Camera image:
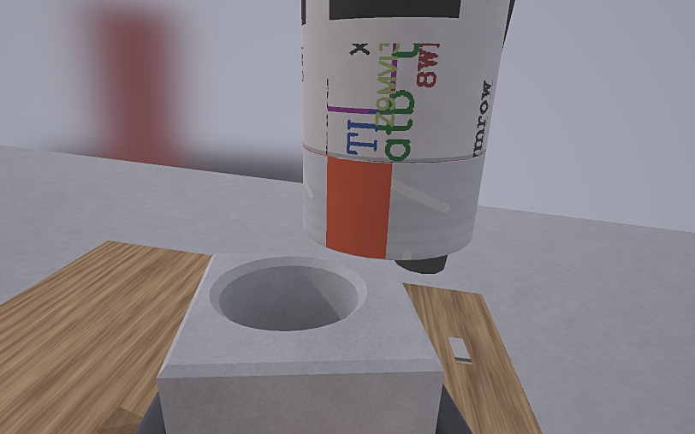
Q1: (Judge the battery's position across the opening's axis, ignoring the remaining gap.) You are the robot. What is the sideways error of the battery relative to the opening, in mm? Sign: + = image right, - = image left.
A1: +21.0 mm

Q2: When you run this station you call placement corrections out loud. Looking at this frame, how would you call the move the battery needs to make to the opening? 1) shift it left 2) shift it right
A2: 1

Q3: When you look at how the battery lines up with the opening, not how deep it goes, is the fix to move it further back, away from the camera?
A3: Yes

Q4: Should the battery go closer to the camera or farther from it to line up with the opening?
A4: Farther

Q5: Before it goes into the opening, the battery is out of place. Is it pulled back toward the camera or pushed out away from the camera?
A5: Pulled back
